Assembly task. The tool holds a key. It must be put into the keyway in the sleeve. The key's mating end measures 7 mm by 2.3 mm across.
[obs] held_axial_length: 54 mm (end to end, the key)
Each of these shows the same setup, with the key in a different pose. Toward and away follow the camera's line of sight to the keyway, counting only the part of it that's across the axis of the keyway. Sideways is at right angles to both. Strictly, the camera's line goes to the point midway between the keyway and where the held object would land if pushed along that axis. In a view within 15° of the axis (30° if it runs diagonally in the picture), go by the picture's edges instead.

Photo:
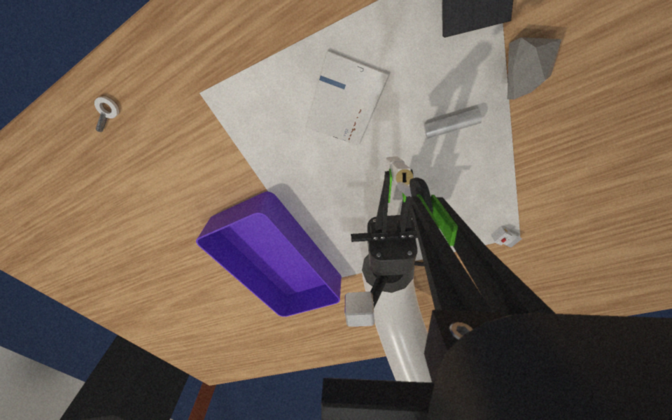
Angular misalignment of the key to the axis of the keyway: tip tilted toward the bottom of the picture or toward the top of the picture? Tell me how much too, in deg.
down, 3 deg
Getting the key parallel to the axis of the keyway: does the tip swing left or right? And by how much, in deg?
right, 7 deg
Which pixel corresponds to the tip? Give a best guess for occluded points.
(398, 186)
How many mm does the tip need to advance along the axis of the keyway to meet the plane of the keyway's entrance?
Can't tell exactly when looking along the axis: about 0 to 23 mm. A side view would settle it.

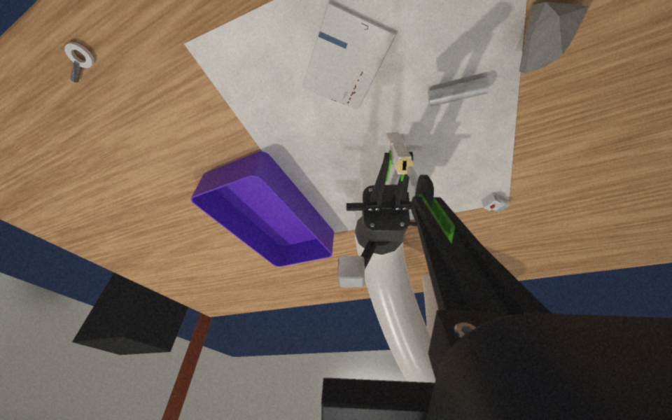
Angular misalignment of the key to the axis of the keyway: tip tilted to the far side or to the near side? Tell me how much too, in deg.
0 deg
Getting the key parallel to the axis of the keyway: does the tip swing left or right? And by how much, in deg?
0 deg
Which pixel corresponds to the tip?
(408, 169)
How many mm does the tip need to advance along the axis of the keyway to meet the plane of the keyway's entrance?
18.8 mm

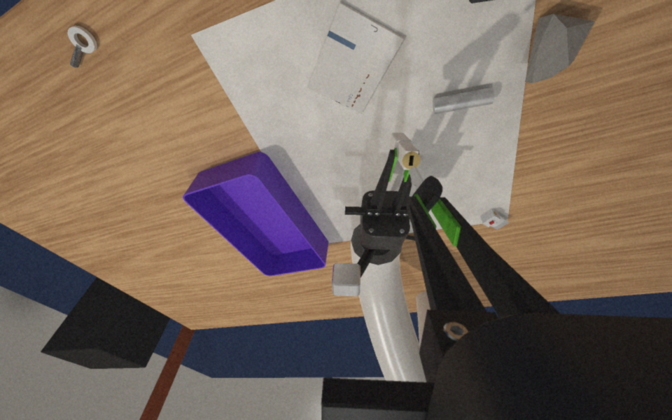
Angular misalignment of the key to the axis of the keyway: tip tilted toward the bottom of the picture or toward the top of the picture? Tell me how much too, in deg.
up, 4 deg
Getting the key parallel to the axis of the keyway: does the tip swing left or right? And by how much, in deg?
left, 1 deg
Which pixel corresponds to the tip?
(411, 169)
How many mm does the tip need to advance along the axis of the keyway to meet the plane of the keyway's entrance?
12.5 mm

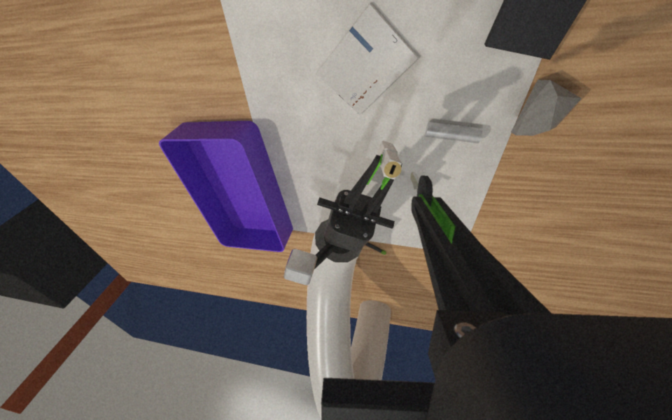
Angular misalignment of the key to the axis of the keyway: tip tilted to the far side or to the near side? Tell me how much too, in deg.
far side, 1 deg
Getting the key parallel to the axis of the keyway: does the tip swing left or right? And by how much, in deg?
left, 1 deg
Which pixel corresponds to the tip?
(412, 175)
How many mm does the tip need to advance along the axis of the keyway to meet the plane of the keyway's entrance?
Can't tell exactly from this far: about 2 to 25 mm. A closer look would help.
